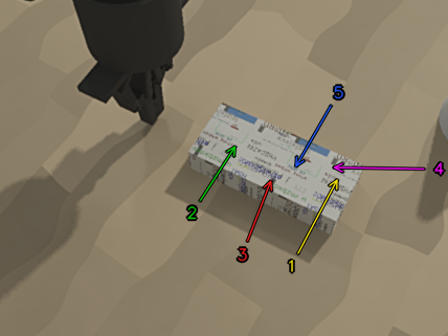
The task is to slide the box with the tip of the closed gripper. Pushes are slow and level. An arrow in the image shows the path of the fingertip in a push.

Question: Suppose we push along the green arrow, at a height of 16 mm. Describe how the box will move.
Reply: It slides, and turns clockwise by about 25° (seen from above).

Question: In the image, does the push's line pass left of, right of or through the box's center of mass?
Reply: Left of it

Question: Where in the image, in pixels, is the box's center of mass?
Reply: [275, 166]
